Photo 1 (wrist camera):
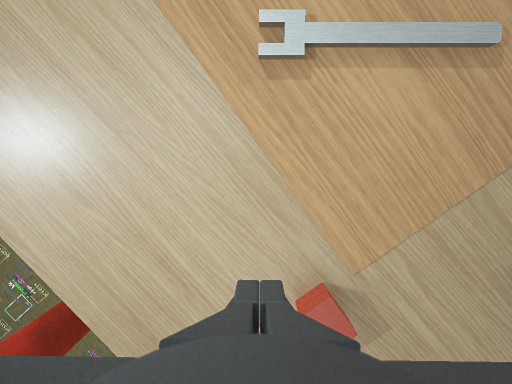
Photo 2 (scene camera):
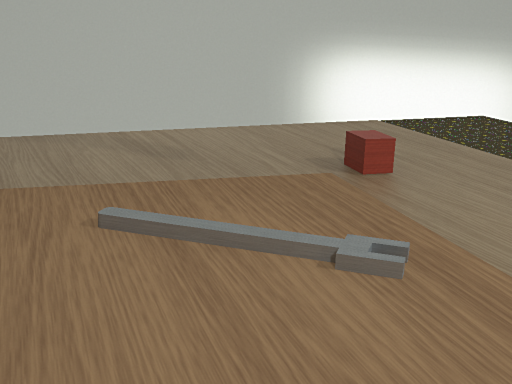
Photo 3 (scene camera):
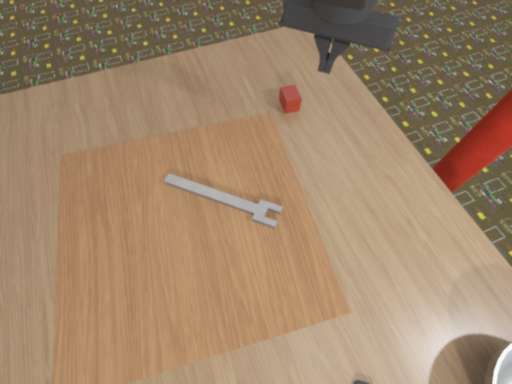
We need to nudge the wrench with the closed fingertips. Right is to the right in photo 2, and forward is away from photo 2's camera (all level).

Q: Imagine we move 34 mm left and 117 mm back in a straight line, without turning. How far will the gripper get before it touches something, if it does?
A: All the way
